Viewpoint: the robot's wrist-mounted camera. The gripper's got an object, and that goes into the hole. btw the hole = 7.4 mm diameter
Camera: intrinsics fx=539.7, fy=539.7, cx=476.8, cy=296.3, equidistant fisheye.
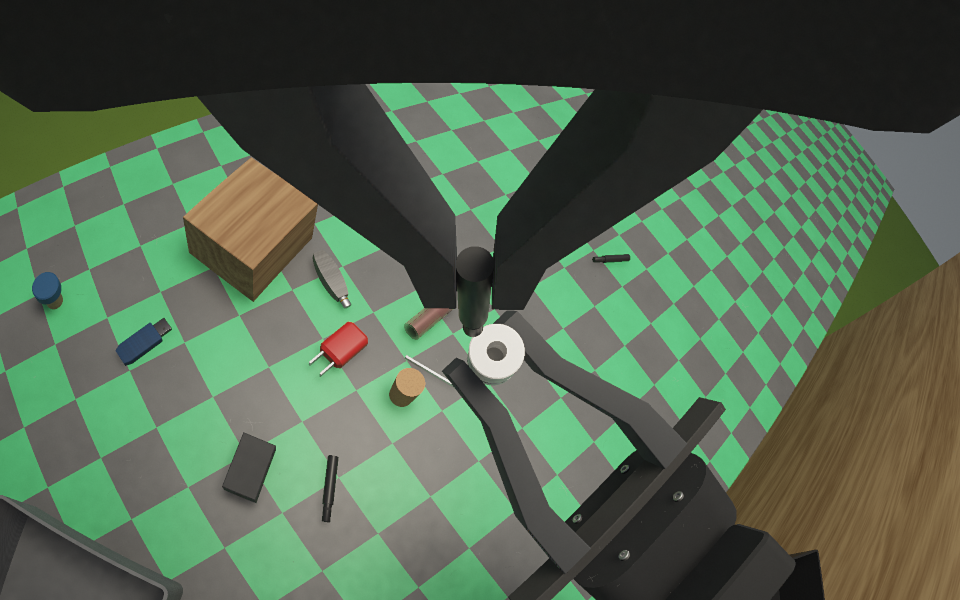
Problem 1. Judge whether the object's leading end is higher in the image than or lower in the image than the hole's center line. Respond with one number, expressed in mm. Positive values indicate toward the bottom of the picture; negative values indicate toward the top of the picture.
-3
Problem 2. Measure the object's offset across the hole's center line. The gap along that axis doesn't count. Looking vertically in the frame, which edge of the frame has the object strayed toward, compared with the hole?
The top edge
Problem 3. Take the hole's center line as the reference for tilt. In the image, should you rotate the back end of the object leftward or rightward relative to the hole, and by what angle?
Rightward, 2°
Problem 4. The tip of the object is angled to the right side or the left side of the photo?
It is angled to the right side.
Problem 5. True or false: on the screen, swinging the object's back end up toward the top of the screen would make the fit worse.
True
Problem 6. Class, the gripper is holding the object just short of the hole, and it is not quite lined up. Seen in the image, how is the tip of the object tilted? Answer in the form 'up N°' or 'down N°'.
down 4°
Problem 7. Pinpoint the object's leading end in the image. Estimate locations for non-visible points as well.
(473, 327)
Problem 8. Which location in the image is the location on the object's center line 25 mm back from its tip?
(473, 302)
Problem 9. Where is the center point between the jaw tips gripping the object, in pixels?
(474, 286)
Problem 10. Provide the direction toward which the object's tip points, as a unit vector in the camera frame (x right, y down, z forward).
[-0.02, 0.33, 0.94]
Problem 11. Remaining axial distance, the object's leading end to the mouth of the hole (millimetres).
Hard to tell from nearly end-on: about 13 to 33 mm. A side view would help.
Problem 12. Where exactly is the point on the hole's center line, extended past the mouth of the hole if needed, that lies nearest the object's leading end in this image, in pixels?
(503, 337)
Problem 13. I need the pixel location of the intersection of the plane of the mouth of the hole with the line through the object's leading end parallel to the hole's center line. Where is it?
(470, 341)
